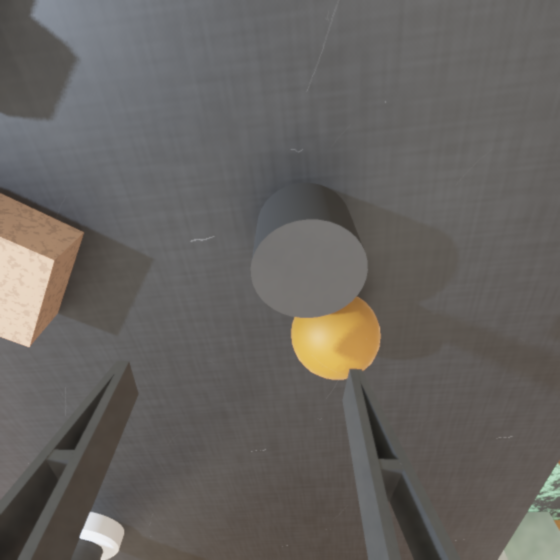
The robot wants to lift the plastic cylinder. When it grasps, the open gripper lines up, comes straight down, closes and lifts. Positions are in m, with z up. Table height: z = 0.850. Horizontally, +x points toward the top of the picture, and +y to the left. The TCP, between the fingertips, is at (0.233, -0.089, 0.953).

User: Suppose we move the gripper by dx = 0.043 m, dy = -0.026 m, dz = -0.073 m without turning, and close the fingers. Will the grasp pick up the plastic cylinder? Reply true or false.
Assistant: false

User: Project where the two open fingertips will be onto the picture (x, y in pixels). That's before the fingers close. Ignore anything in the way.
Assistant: (231, 174) and (391, 181)

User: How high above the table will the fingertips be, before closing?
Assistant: 0.030 m
